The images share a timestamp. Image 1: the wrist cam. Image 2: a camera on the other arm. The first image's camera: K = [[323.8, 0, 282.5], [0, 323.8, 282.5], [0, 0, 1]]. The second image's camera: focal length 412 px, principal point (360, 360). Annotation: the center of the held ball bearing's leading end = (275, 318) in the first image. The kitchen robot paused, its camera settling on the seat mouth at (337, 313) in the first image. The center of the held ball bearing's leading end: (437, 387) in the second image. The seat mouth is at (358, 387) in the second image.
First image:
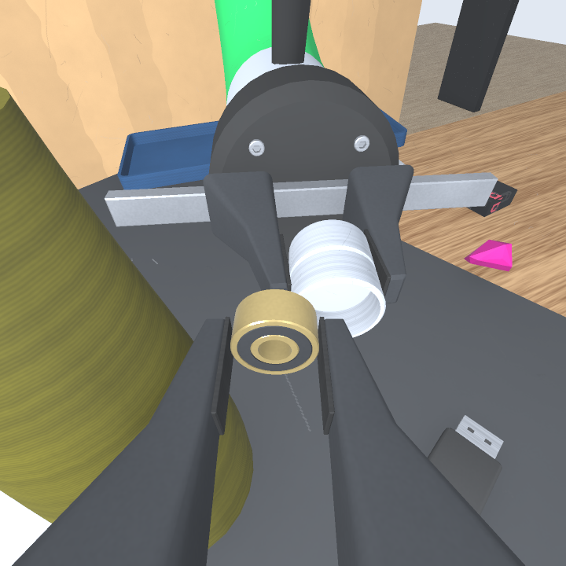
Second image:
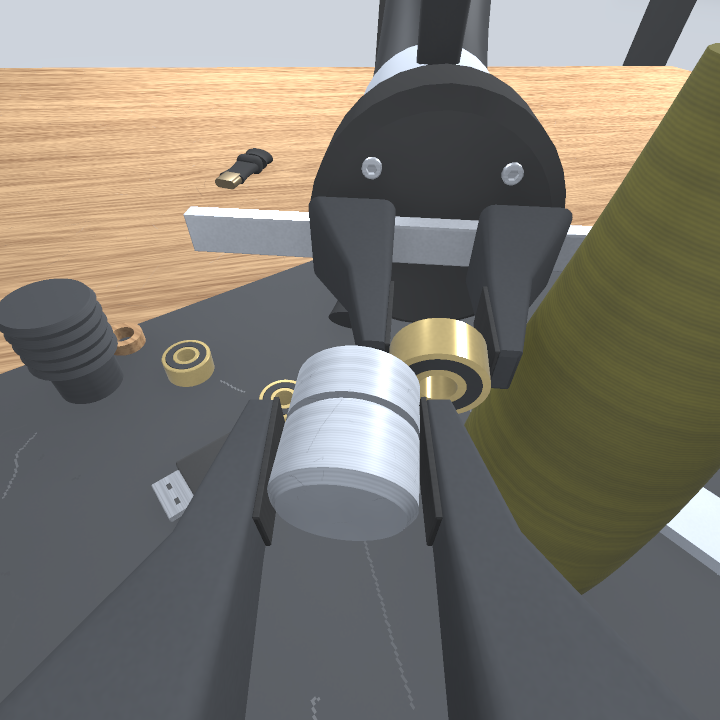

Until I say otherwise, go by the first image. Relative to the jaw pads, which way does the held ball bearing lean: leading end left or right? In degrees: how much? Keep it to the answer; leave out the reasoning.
Right, 1 deg
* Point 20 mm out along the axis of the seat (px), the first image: (349, 393)
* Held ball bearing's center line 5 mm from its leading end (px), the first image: (275, 335)
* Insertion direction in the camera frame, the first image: [0.00, -0.70, 0.71]
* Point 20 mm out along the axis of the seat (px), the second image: (368, 316)
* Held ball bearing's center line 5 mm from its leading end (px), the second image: (437, 366)
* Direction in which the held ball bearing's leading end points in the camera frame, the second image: [-0.11, 0.76, -0.64]
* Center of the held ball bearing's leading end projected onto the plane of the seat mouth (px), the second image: (437, 394)
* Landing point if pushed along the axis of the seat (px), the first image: (276, 313)
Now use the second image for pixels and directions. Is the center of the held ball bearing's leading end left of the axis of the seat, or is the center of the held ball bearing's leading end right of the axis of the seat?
Right
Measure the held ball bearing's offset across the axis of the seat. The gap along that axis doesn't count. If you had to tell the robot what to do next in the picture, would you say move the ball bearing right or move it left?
I'd say move it left.
